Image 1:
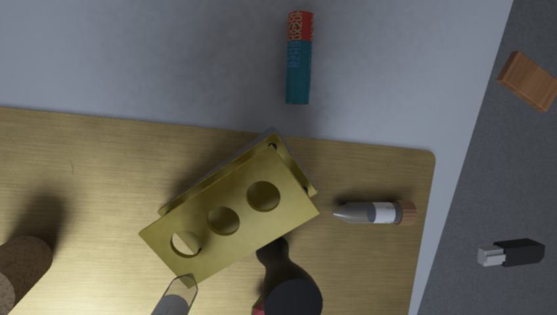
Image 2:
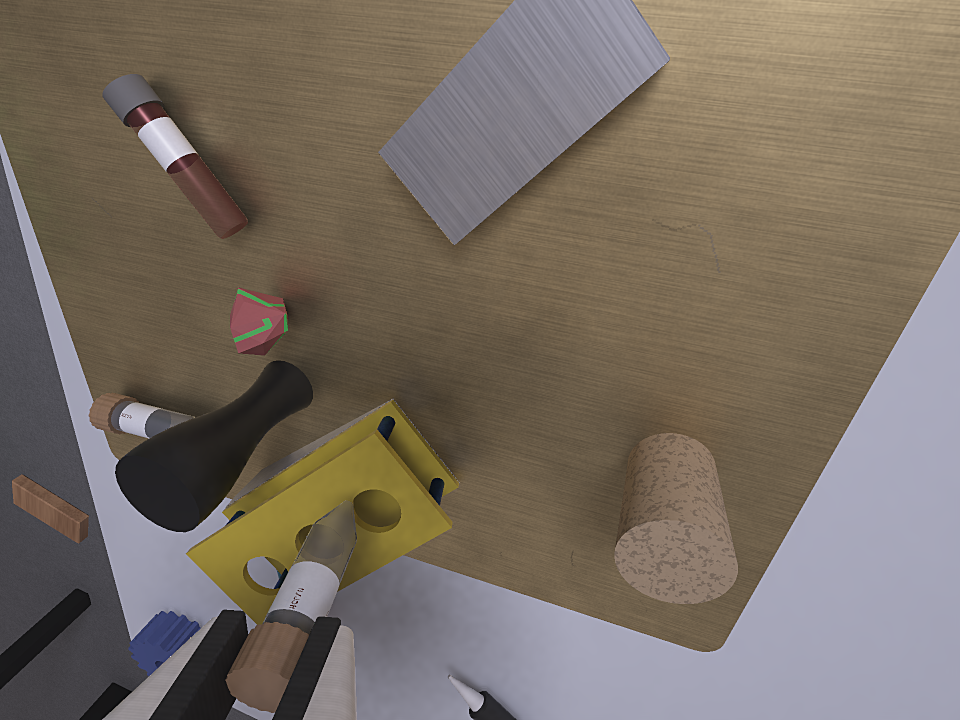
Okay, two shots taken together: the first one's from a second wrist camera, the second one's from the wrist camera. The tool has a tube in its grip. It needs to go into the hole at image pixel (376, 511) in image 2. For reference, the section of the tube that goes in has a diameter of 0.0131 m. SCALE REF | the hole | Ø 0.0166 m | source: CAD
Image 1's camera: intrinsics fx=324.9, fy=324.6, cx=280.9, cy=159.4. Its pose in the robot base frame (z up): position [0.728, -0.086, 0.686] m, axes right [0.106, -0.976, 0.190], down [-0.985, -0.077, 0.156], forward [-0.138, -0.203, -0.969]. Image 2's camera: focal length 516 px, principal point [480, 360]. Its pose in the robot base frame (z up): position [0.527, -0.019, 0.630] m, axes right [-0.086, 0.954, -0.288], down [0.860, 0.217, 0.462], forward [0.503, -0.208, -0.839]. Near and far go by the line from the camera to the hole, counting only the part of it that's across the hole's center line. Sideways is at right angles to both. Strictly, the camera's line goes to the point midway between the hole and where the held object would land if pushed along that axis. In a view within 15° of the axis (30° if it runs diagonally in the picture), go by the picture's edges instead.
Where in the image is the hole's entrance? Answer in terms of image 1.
[186, 244]
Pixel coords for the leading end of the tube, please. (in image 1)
[190, 275]
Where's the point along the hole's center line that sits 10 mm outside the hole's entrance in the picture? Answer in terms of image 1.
[179, 256]
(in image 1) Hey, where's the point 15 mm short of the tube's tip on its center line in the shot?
[181, 293]
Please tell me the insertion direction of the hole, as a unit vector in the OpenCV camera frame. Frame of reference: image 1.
[0.05, -0.32, 0.94]
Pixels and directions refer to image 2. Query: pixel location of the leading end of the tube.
[347, 504]
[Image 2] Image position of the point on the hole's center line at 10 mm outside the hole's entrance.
[368, 531]
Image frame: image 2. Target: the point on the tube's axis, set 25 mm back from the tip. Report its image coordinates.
[316, 574]
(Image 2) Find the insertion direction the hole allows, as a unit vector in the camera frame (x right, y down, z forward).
[0.05, -0.32, 0.94]
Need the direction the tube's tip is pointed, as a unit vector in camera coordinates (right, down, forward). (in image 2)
[0.10, -0.47, 0.87]
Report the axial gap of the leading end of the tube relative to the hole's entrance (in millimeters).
11.3
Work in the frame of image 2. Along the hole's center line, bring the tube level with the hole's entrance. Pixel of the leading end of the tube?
[358, 483]
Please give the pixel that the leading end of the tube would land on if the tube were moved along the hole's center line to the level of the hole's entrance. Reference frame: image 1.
[197, 261]
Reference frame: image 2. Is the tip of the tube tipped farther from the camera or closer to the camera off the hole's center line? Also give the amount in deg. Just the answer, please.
10° closer
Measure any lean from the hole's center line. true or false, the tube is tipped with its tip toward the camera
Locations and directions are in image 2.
true
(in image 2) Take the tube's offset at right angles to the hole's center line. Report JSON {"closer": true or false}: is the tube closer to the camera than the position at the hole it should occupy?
{"closer": true}
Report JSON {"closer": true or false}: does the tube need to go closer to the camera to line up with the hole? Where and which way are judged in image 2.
{"closer": false}
